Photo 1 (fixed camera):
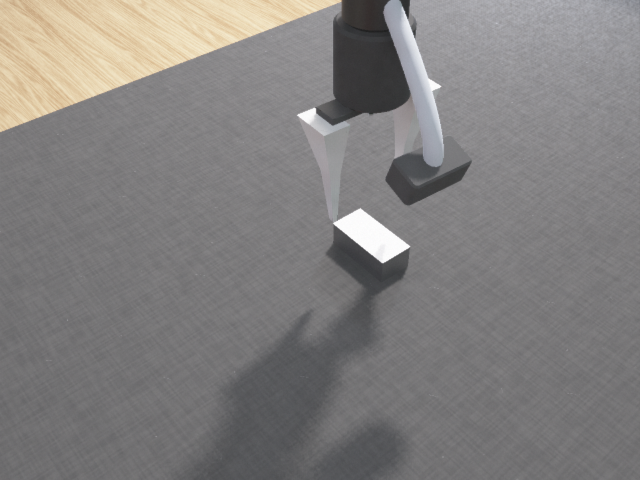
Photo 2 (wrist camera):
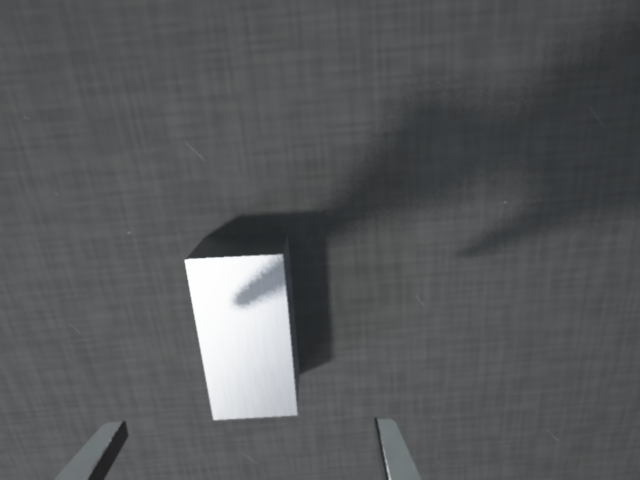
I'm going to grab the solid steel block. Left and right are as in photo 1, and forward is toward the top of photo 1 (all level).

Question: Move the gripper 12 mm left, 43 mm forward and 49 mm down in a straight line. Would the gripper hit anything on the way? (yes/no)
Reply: no
